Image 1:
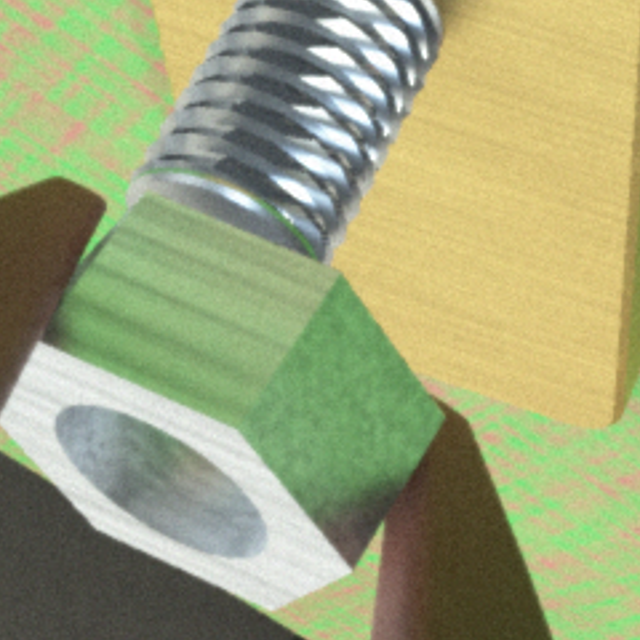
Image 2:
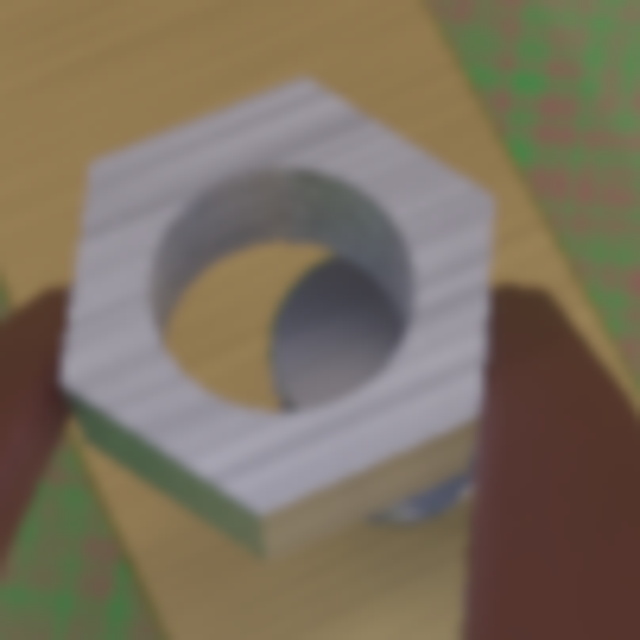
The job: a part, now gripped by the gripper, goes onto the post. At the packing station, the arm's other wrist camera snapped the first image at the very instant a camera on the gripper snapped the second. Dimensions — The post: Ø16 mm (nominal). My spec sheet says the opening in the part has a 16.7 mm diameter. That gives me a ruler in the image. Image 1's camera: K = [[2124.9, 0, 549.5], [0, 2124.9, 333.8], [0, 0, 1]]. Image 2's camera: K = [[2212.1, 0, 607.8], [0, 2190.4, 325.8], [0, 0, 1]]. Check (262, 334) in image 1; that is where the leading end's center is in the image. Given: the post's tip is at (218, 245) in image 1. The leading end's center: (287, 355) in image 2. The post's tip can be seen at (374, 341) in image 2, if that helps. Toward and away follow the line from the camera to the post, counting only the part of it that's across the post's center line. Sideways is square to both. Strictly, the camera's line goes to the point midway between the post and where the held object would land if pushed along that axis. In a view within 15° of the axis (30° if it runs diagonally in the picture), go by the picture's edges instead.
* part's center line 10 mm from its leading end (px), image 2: (284, 306)
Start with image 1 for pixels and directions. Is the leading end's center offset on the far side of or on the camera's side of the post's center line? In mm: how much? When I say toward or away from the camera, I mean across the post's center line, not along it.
camera's side, 2 mm
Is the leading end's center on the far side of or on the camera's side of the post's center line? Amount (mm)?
camera's side, 2 mm
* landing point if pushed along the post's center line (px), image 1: (296, 269)
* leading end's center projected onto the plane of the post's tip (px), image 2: (296, 380)
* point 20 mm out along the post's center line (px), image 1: (92, 473)
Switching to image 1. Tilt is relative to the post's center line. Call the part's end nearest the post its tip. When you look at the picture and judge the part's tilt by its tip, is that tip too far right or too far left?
The tip is too far right.
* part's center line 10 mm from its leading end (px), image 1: (188, 442)
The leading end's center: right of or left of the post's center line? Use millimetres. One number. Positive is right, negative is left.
6
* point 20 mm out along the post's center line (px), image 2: (349, 240)
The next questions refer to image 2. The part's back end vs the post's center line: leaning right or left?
right
